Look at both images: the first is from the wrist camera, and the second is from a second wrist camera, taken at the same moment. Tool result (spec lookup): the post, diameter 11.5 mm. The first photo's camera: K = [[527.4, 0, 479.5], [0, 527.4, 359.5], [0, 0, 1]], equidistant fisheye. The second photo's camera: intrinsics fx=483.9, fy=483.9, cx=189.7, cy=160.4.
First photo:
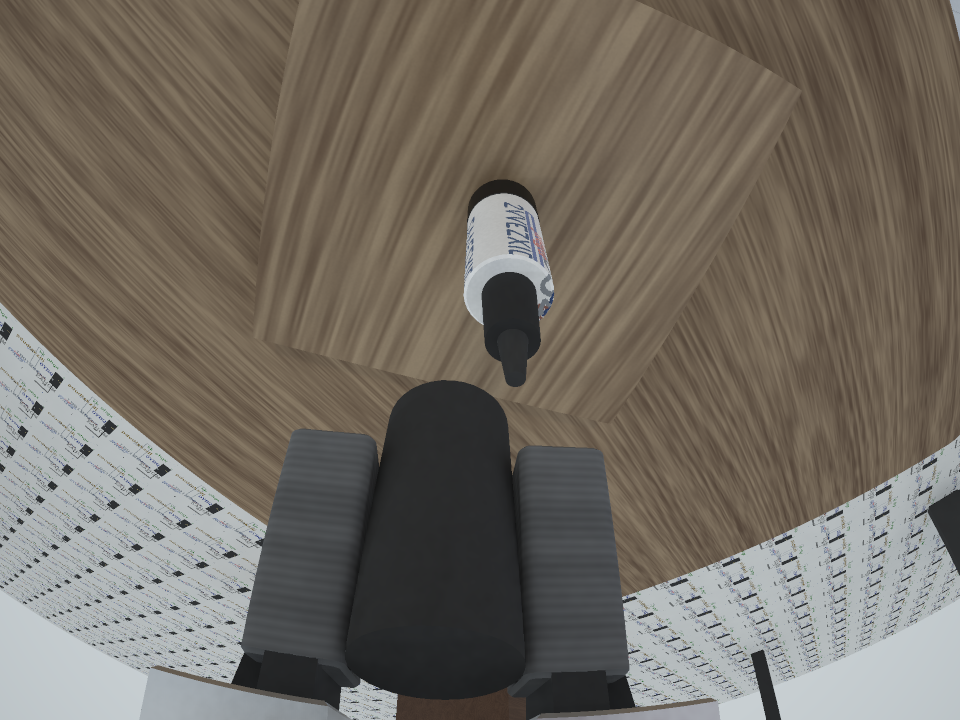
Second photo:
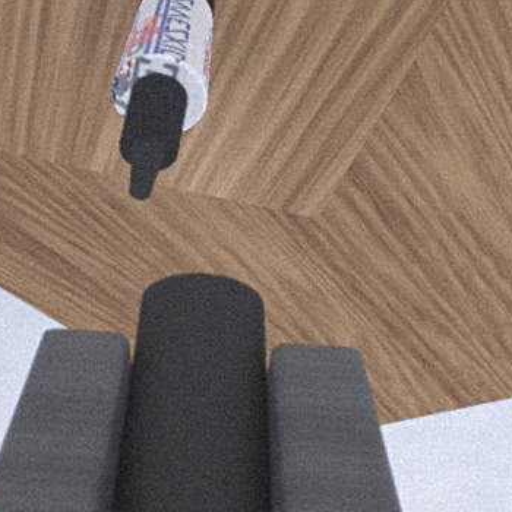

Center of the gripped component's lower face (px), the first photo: [448, 428]
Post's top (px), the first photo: [515, 379]
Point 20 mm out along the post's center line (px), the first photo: [522, 472]
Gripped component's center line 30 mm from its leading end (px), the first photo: [437, 620]
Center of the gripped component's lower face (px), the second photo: [202, 302]
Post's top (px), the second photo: [139, 192]
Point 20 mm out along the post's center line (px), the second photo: [116, 305]
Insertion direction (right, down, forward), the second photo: [0.07, -0.65, 0.76]
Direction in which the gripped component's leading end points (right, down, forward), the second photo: [0.07, -0.74, 0.67]
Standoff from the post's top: 16 mm
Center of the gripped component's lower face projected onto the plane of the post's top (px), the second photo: [207, 214]
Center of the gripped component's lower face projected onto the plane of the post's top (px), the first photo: [453, 355]

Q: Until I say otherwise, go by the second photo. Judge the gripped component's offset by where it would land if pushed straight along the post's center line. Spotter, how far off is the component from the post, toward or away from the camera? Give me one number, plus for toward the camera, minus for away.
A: -3 mm

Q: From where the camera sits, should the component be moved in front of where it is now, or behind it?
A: in front

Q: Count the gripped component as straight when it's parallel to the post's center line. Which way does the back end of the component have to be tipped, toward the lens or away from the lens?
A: Toward the lens

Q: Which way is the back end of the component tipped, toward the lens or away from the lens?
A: Away from the lens

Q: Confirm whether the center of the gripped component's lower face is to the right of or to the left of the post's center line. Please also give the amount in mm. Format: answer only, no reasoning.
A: Right, 11 mm

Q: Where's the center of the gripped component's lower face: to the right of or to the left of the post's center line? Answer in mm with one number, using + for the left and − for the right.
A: -11

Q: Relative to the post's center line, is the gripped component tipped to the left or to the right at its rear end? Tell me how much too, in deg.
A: Right, 1°
